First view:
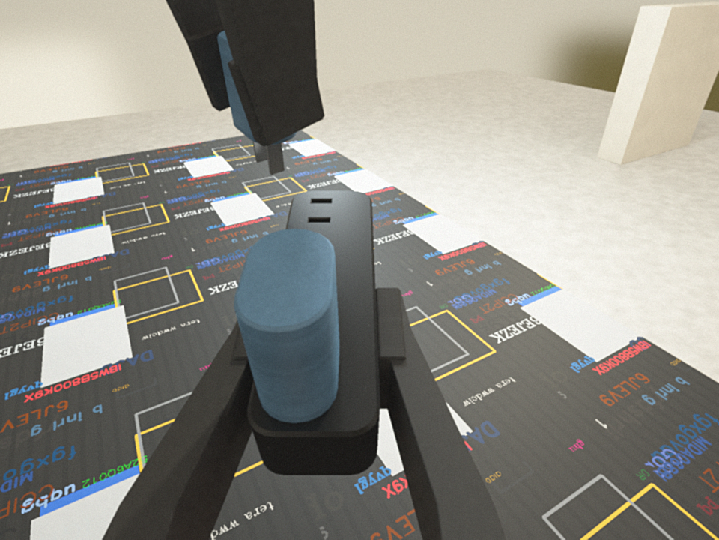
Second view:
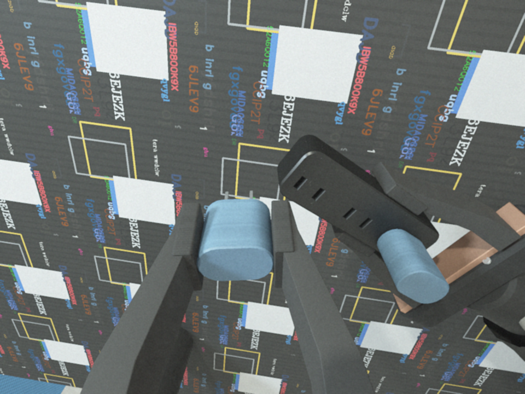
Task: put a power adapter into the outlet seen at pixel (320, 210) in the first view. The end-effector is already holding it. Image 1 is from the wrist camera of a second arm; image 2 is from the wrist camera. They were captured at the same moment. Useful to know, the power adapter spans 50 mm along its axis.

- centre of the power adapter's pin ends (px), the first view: (270, 166)
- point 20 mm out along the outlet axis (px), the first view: (316, 162)
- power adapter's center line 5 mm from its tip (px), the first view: (268, 155)
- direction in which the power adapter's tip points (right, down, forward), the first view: [-0.01, 0.74, 0.67]
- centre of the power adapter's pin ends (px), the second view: (239, 195)
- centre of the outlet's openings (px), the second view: (309, 188)
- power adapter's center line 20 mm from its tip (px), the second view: (238, 219)
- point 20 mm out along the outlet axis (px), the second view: (315, 211)
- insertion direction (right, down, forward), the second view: [-0.02, -0.56, 0.83]
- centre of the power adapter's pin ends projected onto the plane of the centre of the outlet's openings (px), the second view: (239, 193)
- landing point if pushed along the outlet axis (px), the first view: (270, 171)
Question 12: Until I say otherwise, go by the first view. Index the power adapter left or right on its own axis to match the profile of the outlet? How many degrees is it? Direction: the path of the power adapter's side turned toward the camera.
36° left
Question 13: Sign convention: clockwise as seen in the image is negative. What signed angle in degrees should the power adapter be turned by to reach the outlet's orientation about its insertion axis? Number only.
-36
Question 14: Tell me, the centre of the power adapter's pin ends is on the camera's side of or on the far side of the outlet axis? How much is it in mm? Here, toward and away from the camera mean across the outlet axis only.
33 mm to the far side
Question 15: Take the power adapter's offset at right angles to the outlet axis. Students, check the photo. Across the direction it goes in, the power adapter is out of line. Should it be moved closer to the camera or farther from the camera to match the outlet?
Closer
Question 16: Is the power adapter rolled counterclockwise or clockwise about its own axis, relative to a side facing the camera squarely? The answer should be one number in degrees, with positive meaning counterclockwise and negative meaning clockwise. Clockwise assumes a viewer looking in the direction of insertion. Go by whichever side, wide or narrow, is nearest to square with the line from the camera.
24
